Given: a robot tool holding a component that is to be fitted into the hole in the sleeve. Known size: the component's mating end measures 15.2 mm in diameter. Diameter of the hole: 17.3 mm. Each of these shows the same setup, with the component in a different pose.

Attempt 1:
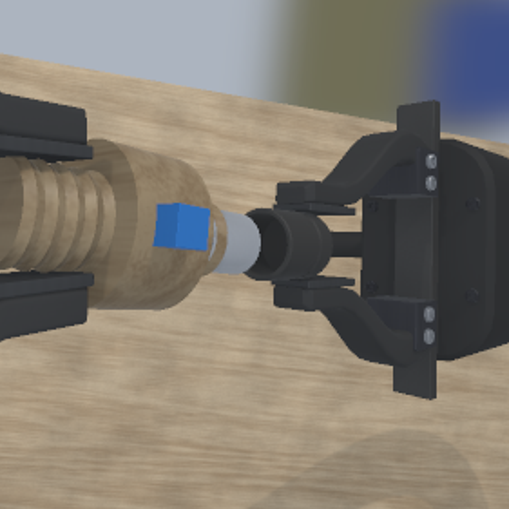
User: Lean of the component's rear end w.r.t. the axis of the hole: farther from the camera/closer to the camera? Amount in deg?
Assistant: 4° farther
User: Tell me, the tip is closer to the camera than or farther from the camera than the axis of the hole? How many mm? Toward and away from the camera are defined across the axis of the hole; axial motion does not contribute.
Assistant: 2.1 mm closer

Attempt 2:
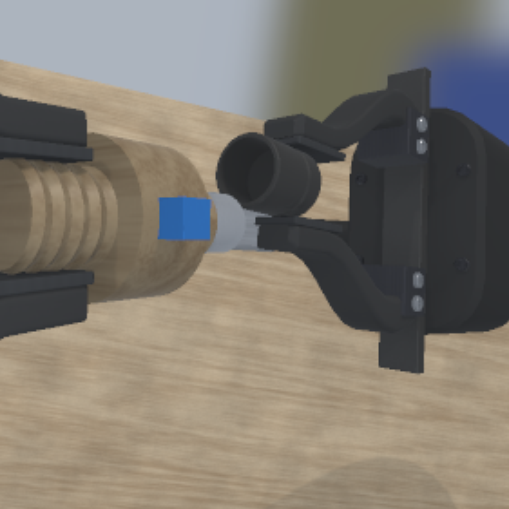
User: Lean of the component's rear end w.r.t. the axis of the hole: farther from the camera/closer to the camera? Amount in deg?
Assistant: 1° closer
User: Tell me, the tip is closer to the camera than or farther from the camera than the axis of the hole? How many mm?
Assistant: 1.6 mm farther

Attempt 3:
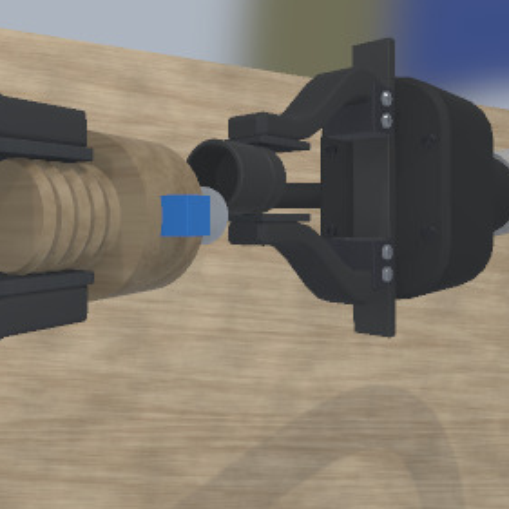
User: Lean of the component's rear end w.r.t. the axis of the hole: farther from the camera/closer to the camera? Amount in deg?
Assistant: 5° closer
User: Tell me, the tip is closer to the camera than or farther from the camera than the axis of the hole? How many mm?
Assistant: 1.0 mm farther

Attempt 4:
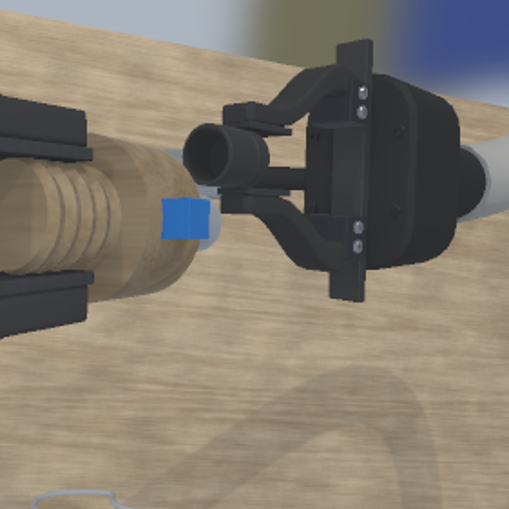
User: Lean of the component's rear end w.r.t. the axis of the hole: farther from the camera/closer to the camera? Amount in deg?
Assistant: 7° closer
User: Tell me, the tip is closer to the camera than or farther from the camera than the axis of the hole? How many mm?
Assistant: 16.5 mm closer

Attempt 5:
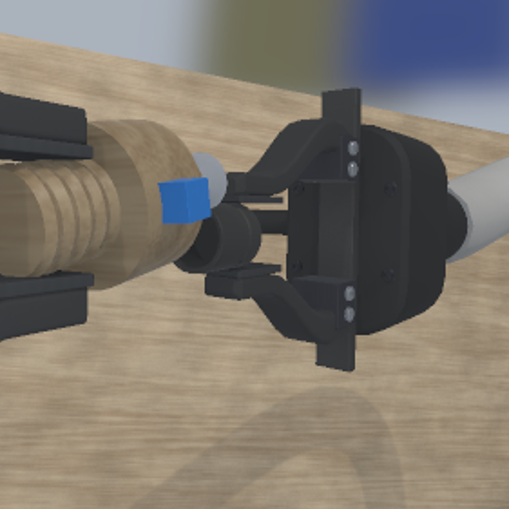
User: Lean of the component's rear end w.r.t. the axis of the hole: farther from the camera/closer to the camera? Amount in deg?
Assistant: 1° closer
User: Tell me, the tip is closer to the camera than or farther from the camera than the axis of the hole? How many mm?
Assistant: 5.6 mm closer

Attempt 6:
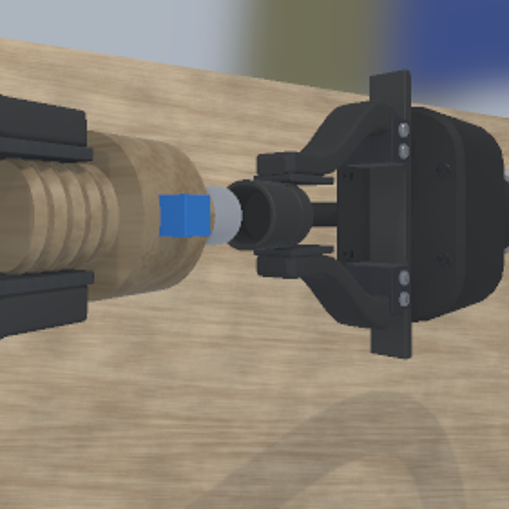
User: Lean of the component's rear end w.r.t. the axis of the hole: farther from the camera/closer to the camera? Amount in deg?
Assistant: 0°
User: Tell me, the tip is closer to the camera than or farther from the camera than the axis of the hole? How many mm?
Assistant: 0.0 mm

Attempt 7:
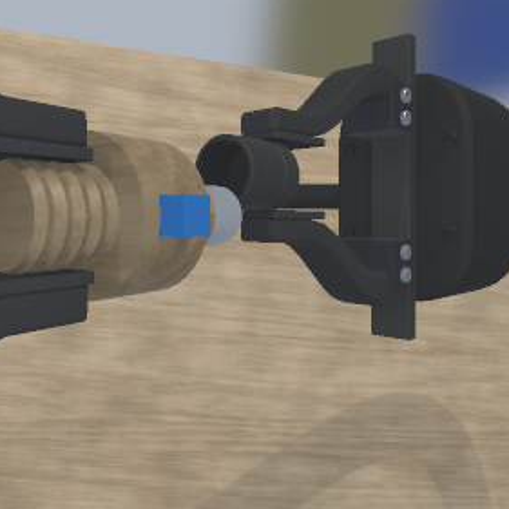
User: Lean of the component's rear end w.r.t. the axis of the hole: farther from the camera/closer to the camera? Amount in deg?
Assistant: 3° closer

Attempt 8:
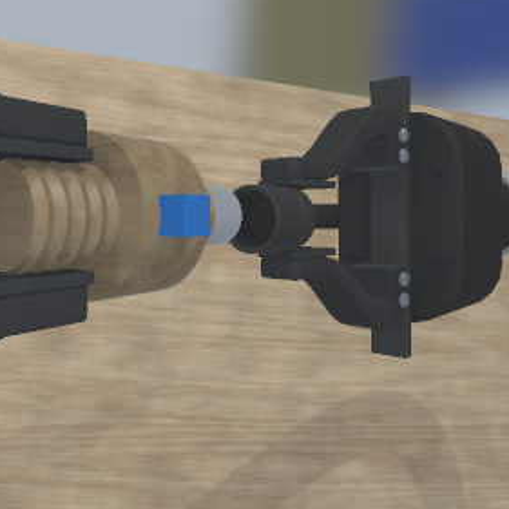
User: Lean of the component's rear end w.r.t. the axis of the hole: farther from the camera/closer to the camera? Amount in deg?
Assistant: 0°
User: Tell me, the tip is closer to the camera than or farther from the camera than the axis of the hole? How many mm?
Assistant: 1.8 mm closer
